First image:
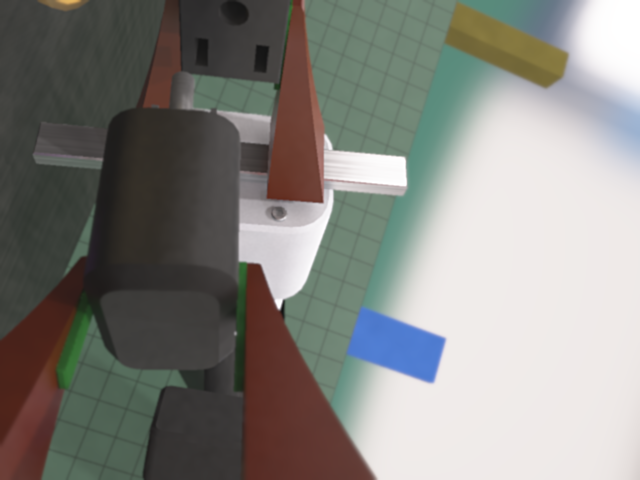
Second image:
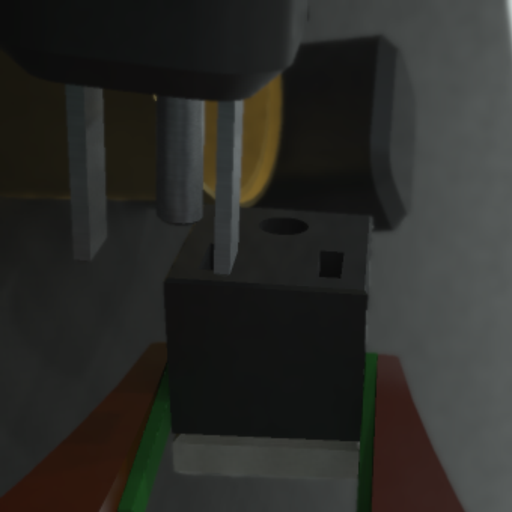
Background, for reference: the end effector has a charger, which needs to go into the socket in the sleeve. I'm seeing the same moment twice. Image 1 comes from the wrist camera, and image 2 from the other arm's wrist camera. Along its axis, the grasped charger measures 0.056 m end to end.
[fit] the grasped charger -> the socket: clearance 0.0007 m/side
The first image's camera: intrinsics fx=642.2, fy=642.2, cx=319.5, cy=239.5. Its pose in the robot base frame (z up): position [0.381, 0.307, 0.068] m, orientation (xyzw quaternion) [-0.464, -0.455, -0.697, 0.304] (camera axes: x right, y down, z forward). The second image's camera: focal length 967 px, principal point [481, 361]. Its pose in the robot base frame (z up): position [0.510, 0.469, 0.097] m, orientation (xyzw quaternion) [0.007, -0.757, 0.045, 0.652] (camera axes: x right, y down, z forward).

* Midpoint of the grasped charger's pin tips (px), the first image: [184, 98]
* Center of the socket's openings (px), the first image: [232, 36]
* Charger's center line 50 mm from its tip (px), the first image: [168, 302]
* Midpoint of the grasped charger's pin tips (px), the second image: [169, 239]
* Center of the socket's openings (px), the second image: [278, 243]
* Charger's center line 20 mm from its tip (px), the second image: [169, 37]
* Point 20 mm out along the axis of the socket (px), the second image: [279, 71]
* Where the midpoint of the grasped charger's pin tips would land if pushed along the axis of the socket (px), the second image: [171, 287]
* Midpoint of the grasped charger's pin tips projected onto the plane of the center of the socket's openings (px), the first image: [186, 81]

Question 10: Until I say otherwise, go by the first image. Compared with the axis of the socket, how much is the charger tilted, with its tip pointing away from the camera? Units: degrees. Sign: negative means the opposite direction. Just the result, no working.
1

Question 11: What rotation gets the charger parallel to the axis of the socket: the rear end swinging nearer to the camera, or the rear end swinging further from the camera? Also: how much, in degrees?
Further, 1°

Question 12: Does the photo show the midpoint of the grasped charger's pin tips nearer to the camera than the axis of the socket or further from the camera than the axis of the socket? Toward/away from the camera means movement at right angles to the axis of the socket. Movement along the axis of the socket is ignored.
Further

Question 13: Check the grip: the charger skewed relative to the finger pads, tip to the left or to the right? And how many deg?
Left, 1°

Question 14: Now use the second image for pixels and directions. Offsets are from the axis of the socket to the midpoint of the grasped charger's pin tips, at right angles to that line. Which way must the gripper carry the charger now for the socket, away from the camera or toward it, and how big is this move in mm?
Away from the camera, 12.2 mm.

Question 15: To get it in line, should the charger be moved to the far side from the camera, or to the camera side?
To the far side from the camera, 12.2 mm.
